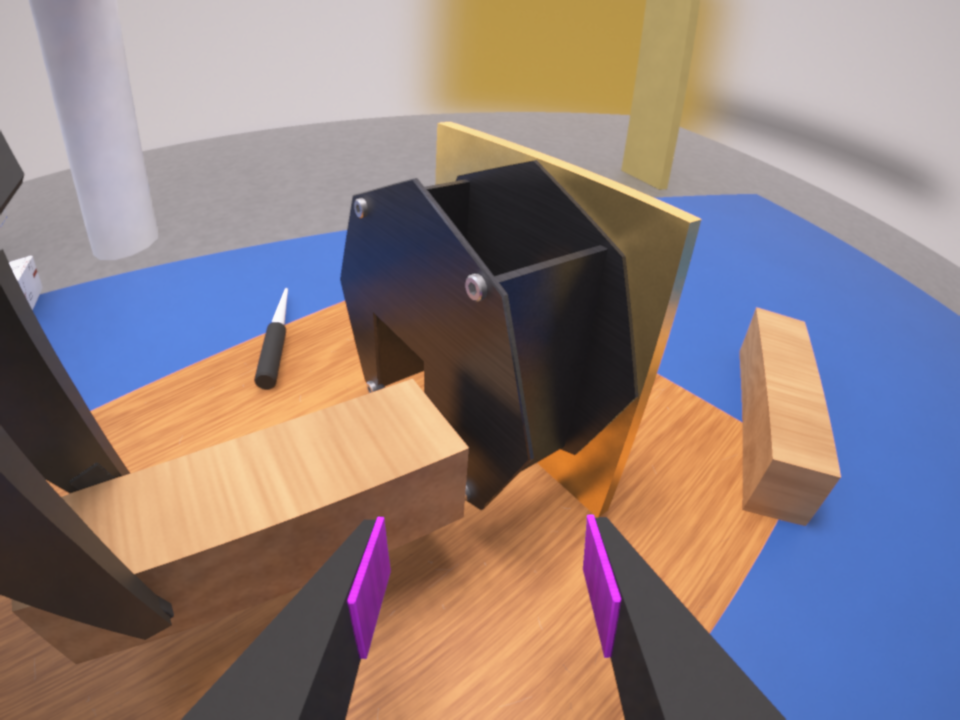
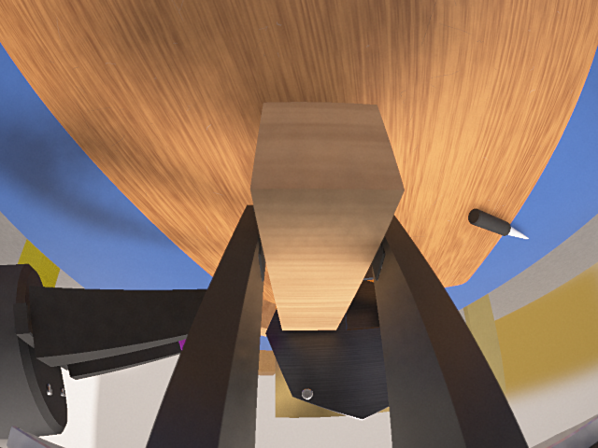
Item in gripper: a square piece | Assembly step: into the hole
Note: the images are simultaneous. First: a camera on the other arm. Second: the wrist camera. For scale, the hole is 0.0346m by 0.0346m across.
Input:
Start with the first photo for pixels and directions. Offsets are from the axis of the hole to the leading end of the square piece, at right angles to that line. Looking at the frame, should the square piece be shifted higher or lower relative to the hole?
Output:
Higher
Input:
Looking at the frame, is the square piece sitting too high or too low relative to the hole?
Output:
Too low
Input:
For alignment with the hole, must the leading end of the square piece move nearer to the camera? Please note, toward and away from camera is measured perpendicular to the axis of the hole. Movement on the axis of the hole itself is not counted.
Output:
No
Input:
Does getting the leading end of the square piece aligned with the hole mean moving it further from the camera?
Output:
Yes
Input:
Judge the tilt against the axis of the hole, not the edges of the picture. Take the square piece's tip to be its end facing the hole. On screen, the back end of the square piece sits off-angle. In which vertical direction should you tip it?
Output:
Down
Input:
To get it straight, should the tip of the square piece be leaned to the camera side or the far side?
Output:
Lean it 3° to the far side.
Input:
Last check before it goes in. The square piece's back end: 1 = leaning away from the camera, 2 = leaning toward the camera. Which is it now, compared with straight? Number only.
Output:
1
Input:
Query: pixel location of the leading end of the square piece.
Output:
(438, 449)
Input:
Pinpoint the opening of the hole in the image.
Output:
(398, 374)
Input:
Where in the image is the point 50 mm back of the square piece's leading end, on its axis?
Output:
(289, 506)
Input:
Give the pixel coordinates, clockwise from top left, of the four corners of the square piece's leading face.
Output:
(412, 378), (468, 447), (463, 517), (414, 450)
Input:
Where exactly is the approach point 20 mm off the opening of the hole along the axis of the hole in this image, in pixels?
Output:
(350, 393)
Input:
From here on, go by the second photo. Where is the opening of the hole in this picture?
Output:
(370, 302)
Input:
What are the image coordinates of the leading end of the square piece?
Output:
(309, 305)
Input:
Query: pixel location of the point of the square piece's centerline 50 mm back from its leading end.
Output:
(312, 274)
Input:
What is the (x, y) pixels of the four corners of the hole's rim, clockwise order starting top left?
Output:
(343, 280), (391, 277), (398, 324), (347, 328)
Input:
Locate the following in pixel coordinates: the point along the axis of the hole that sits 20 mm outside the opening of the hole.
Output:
(375, 292)
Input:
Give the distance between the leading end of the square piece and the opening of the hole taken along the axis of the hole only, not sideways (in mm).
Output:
10 mm
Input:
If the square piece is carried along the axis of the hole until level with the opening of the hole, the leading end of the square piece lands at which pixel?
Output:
(309, 309)
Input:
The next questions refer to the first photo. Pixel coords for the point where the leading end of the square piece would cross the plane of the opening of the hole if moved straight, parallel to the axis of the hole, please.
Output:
(462, 437)
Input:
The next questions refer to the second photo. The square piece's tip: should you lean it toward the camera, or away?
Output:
away
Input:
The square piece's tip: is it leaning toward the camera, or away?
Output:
toward
